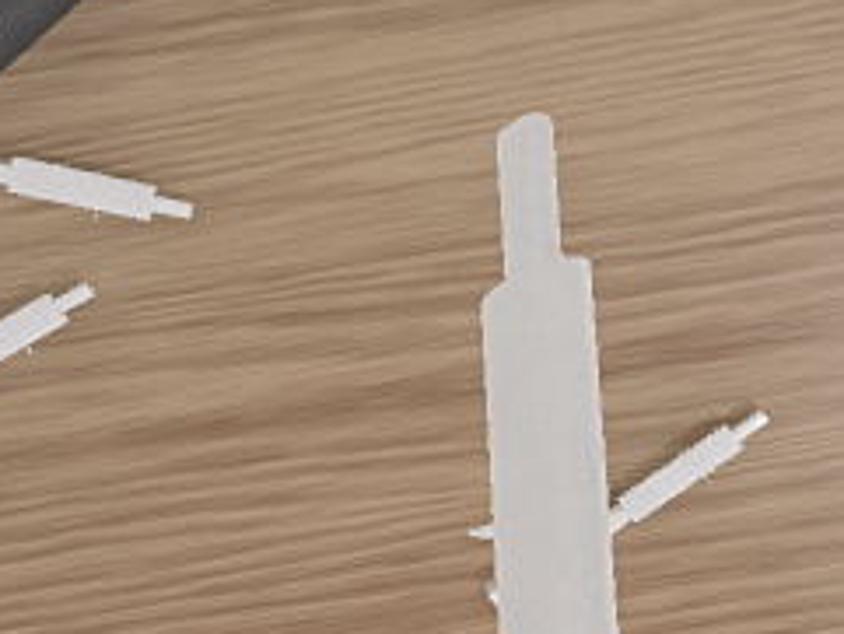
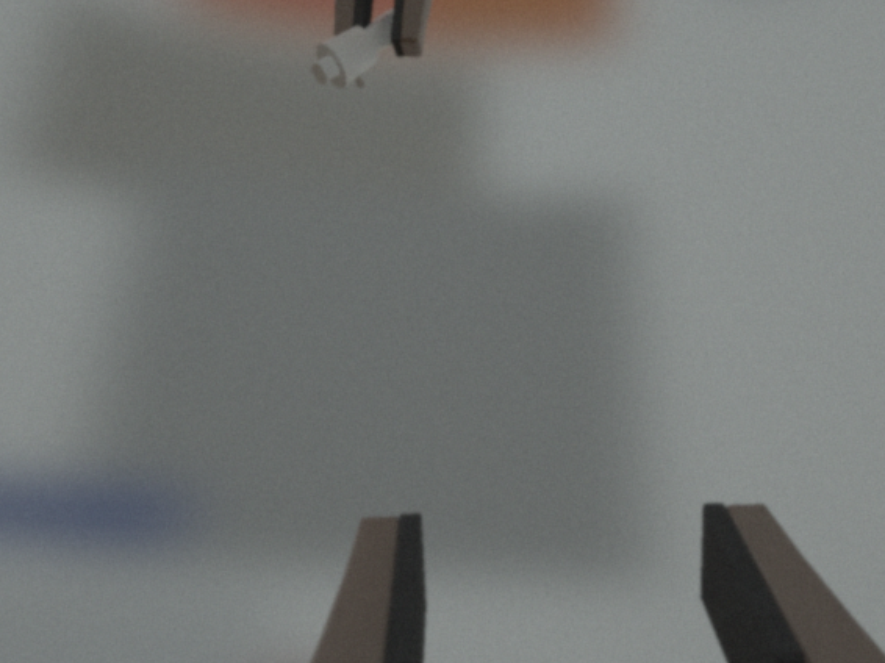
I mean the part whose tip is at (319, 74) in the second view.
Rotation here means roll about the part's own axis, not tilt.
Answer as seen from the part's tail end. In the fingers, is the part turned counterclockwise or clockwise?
Clockwise

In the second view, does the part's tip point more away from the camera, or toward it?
Toward

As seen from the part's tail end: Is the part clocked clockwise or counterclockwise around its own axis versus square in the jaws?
Clockwise

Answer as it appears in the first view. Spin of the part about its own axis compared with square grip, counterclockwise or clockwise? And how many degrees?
Clockwise, 31°
